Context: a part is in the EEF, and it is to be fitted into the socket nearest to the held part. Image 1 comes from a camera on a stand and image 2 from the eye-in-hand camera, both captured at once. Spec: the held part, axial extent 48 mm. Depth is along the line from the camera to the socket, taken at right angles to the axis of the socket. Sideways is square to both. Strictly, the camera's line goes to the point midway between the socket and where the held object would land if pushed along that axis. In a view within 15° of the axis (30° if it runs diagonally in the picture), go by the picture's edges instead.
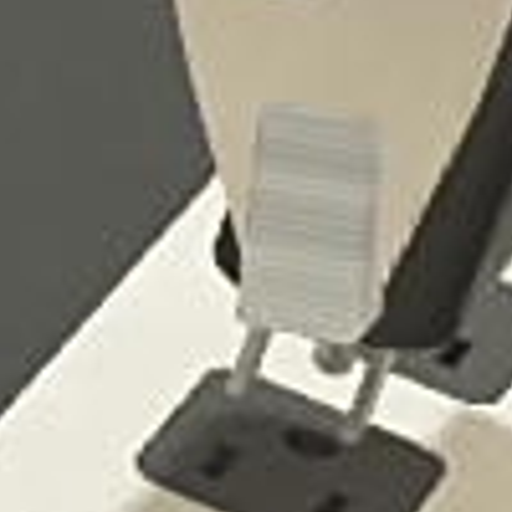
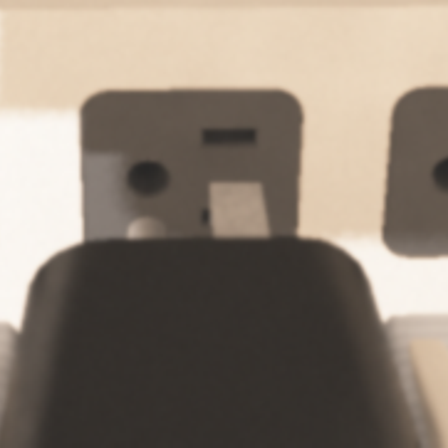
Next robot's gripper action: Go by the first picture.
Shift the part 0.8 mm right. Then push it straight in.
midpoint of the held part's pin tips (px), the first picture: (312, 388)
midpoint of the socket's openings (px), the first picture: (291, 464)
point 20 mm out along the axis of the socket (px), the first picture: (353, 304)
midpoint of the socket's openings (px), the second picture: (190, 178)
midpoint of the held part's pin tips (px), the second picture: (193, 229)
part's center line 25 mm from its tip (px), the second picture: (202, 399)
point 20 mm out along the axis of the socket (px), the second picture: (196, 287)
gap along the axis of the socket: 9.2 mm
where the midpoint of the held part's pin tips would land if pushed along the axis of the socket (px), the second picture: (191, 183)
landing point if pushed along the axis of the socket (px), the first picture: (284, 461)

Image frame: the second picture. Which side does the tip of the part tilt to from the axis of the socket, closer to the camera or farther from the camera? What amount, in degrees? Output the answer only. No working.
0 degrees
